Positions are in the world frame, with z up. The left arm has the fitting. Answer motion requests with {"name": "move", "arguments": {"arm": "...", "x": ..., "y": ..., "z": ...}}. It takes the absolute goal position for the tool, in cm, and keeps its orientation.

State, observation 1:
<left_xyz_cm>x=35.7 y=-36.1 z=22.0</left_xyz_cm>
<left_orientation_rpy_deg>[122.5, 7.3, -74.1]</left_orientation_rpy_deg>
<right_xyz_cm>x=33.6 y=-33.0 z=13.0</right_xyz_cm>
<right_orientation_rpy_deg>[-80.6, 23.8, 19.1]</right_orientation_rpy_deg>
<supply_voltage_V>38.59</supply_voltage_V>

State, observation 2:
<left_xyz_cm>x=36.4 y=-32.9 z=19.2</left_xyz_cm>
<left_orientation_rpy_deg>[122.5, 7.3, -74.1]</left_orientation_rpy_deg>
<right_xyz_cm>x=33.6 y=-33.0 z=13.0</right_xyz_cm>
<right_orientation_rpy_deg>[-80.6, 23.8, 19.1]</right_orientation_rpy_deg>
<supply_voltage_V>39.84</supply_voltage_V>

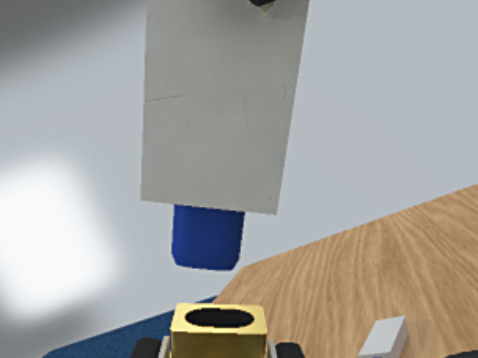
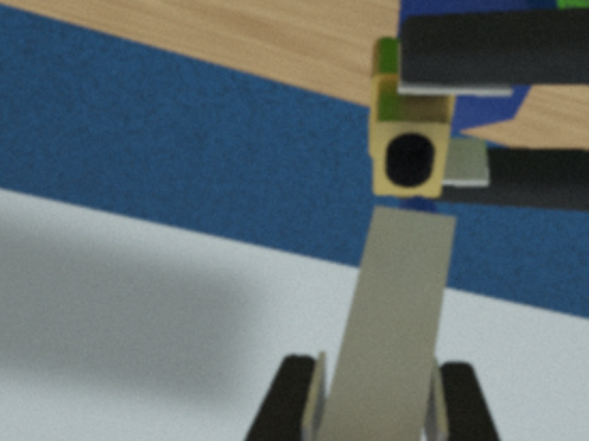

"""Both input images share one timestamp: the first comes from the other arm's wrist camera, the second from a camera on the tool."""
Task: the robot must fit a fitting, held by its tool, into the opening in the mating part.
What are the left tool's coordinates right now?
x=36.4 y=-32.9 z=19.2
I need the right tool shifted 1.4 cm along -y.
{"name": "move", "arguments": {"arm": "right", "x": 33.6, "y": -34.4, "z": 13.0}}
